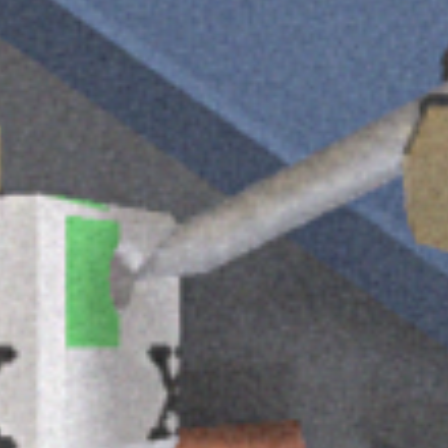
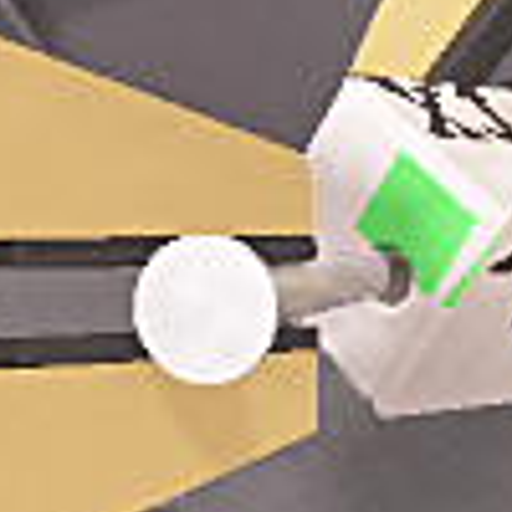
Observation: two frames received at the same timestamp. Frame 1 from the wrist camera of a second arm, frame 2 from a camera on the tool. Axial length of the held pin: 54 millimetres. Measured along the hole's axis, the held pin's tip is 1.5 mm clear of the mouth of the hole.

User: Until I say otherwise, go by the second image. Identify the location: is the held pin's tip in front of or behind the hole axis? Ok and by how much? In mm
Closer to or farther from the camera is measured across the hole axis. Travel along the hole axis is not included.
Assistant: in front, 1.0 mm
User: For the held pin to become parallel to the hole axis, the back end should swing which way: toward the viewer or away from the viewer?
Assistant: away
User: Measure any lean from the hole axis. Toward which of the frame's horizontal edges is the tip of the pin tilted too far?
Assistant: Toward the top edge
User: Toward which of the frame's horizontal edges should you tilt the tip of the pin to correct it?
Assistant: Toward the bottom edge
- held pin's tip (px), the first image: [134, 277]
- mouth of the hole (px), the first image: [128, 280]
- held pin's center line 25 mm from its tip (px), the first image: [342, 170]
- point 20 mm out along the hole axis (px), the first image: [321, 275]
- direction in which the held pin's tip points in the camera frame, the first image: [-0.65, 0.34, 0.69]
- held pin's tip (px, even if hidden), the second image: [384, 269]
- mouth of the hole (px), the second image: [385, 278]
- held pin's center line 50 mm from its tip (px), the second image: [224, 304]
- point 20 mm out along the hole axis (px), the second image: [258, 281]
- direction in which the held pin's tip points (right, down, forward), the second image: [0.29, -0.08, 0.96]
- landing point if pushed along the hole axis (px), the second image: [392, 269]
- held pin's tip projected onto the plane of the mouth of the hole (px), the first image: [121, 278]
